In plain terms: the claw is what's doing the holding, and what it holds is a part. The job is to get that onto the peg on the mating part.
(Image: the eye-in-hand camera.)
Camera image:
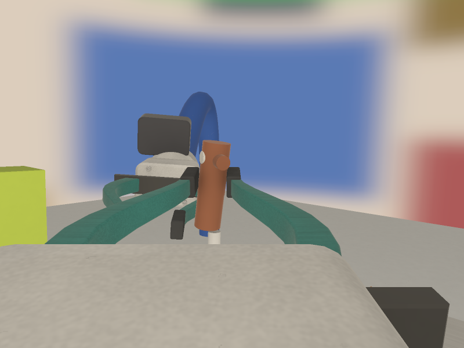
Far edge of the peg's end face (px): (214, 229)
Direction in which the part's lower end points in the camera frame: [-0.12, 0.97, 0.20]
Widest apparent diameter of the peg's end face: 13 px
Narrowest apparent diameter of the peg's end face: 3 px
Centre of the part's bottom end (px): (207, 226)
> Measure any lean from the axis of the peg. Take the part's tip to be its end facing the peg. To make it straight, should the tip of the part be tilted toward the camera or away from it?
The tip should be tilted 6° toward the camera.
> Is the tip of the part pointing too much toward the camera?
No
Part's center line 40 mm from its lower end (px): (215, 154)
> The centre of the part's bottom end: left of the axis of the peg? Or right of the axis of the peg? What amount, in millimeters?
Left, 4.0 mm
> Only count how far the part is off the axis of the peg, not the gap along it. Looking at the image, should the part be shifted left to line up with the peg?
No
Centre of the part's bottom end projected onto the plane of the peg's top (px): (207, 231)
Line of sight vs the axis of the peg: 74 degrees
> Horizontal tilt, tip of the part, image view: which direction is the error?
Left
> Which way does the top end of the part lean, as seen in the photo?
Right
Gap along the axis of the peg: 3.1 mm
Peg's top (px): (214, 231)
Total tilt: 8 degrees
